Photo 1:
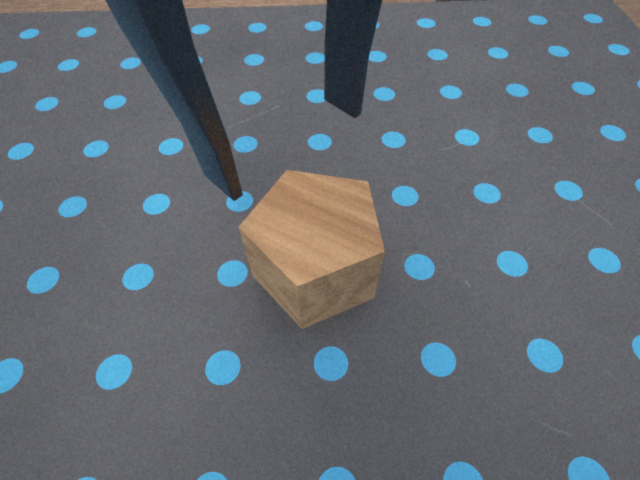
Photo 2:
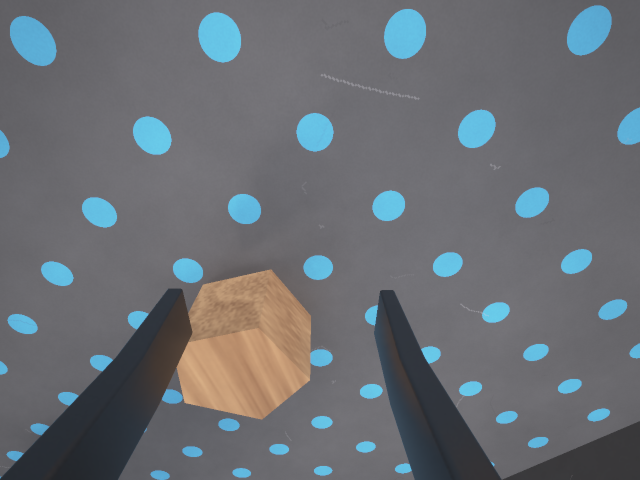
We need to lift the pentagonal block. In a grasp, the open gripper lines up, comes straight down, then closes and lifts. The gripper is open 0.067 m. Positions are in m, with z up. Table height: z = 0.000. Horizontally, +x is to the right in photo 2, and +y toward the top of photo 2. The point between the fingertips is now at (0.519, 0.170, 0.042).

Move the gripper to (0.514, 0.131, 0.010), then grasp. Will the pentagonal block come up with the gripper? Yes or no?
No

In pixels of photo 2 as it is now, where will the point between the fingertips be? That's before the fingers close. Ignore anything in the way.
(283, 327)

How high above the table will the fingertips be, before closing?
0.010 m
